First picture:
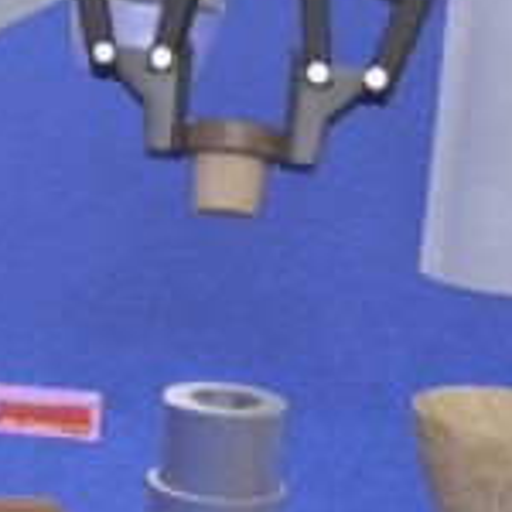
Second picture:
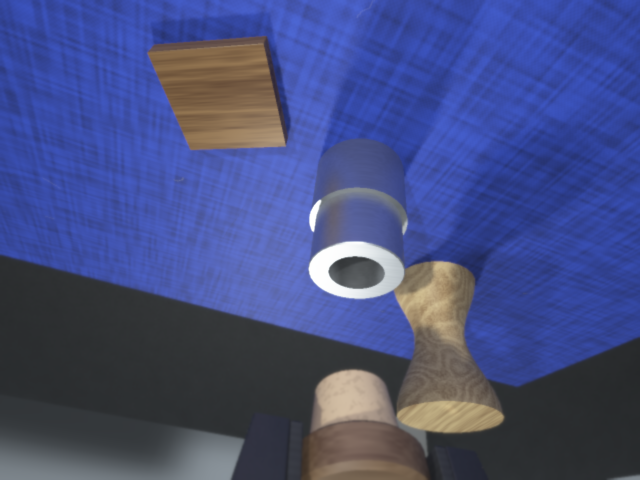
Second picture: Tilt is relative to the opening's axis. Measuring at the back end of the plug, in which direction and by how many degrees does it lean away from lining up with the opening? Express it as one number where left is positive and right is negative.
-6°

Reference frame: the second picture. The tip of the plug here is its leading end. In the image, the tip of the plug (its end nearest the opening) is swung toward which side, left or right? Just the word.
left

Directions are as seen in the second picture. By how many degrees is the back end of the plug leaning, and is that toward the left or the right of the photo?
6°, toward the right.

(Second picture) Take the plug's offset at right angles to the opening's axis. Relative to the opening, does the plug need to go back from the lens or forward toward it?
Back from the lens, 17.4 mm.

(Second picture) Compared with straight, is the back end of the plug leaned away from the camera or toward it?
Toward the camera

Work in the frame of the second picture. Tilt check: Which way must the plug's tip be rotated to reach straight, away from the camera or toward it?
The tip must be rotated 18° toward the camera.
